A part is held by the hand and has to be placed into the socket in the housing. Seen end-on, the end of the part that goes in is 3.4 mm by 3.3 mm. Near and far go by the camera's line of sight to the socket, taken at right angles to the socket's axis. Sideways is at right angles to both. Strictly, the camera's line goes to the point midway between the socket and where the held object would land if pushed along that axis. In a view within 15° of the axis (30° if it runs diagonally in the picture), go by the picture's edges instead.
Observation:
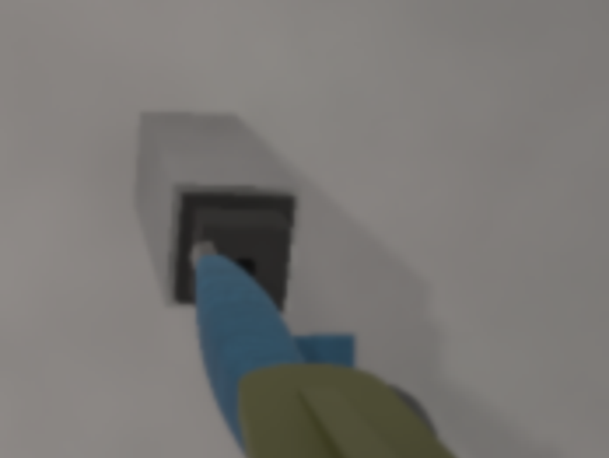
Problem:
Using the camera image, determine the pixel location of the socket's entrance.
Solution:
(244, 269)
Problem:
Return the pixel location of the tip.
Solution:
(203, 252)
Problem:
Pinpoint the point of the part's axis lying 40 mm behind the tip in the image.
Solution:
(244, 348)
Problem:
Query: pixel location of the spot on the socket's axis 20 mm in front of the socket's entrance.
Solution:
(267, 311)
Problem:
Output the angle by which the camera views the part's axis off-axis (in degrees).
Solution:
16 deg
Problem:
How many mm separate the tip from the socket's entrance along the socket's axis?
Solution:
3 mm
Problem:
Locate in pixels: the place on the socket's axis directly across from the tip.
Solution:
(247, 275)
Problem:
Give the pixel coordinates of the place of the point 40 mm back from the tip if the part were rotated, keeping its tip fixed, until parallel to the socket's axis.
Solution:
(245, 343)
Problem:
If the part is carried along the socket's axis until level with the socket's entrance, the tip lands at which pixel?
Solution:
(200, 246)
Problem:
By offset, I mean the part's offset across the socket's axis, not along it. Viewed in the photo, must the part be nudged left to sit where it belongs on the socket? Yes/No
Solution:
No
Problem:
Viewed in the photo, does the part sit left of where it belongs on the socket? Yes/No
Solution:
Yes
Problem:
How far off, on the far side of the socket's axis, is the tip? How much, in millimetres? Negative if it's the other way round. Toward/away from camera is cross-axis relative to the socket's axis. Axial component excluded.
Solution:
-6
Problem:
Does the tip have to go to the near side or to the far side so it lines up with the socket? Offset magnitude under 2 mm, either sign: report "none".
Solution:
far side
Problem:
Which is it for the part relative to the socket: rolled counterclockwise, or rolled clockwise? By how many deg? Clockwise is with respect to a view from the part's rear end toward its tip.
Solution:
Hard to tell from this view: probably between 20 deg clockwise and 15 deg counterclockwise. I'd look again from closer, or from another side.
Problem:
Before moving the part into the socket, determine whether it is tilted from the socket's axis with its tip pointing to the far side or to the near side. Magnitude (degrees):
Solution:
near side, 1 deg
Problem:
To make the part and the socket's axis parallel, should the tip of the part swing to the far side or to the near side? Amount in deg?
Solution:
far side, 1 deg
